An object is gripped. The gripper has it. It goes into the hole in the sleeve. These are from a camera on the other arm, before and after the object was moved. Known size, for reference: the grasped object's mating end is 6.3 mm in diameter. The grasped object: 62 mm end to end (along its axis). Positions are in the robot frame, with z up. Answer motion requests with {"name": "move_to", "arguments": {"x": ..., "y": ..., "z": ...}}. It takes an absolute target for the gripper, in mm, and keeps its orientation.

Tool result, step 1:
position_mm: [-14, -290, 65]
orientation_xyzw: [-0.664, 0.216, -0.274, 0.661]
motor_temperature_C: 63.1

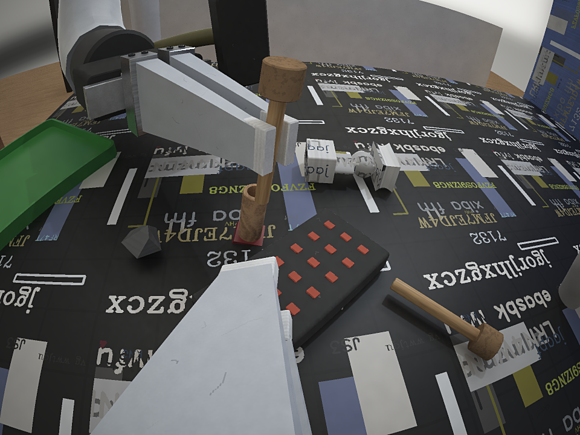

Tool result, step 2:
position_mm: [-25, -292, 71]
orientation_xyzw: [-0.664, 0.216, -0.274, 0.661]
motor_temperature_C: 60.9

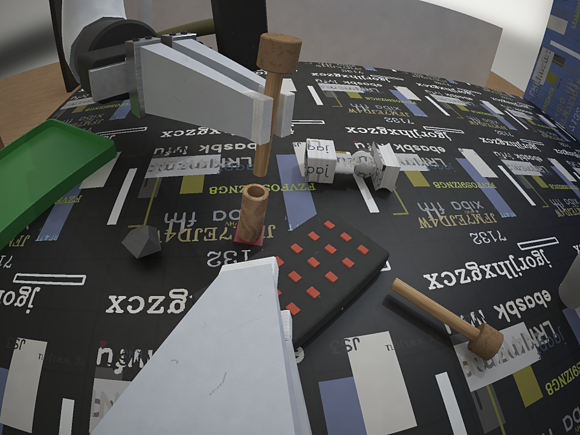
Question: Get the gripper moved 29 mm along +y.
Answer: {"name": "move_to", "arguments": {"x": -25, "y": -263, "z": 71}}
